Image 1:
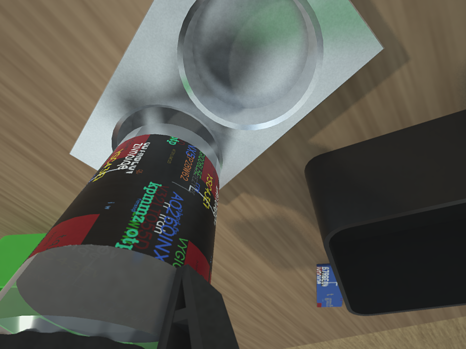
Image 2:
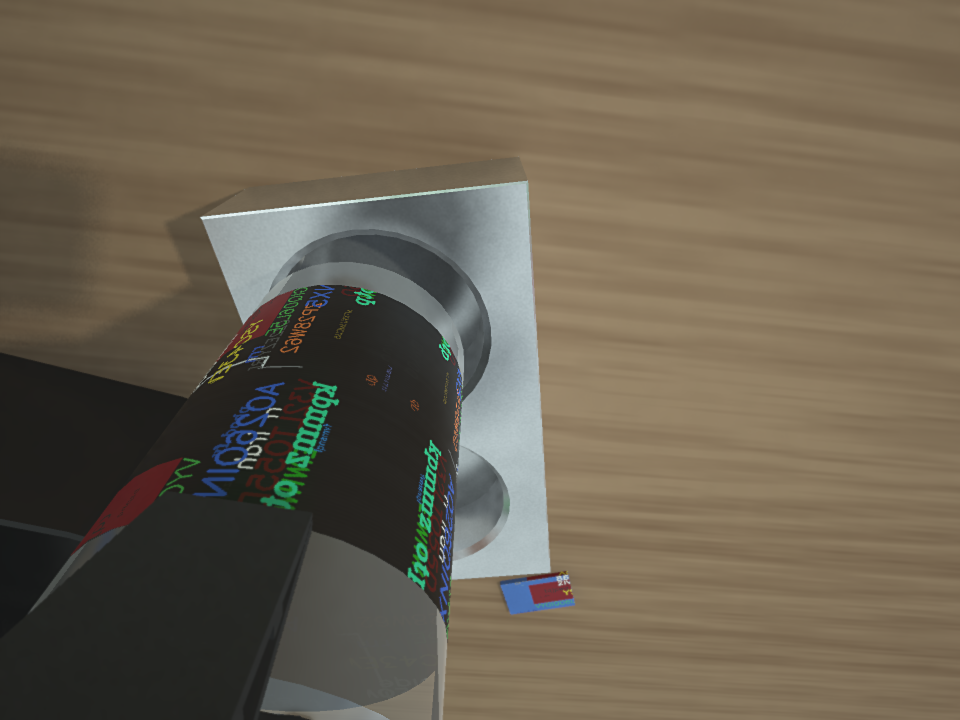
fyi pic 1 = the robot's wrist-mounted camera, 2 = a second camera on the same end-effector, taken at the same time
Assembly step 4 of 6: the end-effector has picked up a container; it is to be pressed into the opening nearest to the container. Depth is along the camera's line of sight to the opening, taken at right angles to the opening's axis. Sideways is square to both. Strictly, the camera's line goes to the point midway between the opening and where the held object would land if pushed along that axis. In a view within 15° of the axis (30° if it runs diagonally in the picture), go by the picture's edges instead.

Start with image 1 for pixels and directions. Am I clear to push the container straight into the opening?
Not yet. Swing the container's rear end 3 deg further from the camera, pivoting on its leading end. Move the container 3.6 mm to the left. Then guide it straight in.
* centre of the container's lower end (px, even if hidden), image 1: [170, 168]
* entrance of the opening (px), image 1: [167, 157]
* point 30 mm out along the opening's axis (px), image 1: [149, 194]
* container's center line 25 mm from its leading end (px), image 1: [157, 200]
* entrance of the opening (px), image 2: [379, 339]
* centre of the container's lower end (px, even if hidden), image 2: [361, 354]
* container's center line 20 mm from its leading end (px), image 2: [343, 404]
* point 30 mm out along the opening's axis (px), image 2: [356, 406]
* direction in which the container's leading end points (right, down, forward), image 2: [0.01, -0.57, 0.82]
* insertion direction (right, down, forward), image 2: [-0.01, -0.52, 0.85]
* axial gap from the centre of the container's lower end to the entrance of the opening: 6.9 mm
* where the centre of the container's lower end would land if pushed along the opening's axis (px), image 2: [366, 341]
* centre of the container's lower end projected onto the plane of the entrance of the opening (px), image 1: [173, 161]
